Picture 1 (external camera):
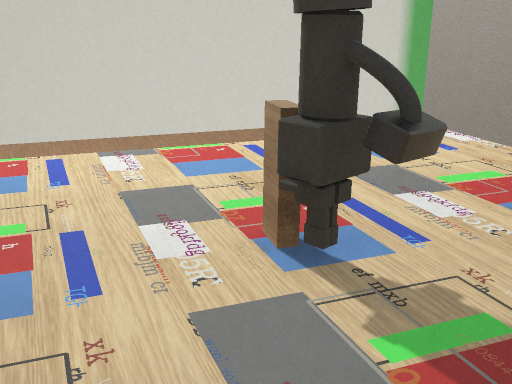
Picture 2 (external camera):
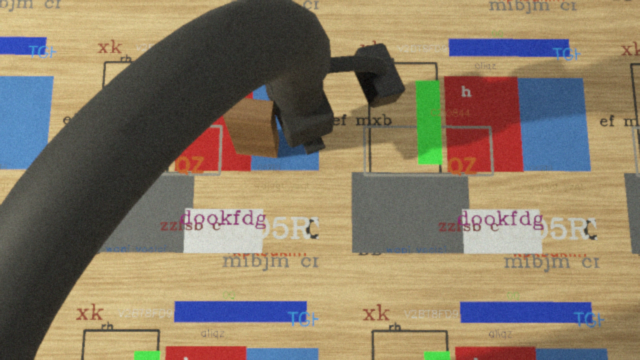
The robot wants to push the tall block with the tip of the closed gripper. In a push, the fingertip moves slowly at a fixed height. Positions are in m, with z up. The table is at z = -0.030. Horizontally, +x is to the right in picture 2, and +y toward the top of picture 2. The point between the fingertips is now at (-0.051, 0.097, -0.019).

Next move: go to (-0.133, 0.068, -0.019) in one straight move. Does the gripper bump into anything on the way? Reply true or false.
true
